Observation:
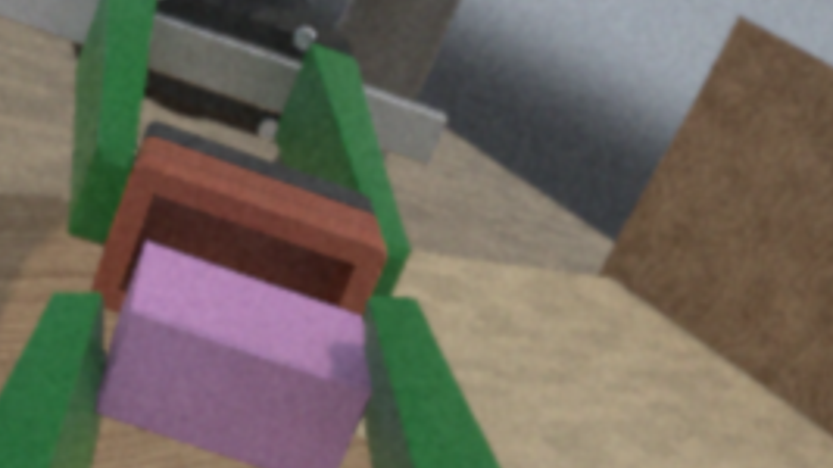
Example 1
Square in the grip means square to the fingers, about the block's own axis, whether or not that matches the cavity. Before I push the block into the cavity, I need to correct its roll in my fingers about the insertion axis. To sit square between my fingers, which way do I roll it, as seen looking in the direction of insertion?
Counterclockwise
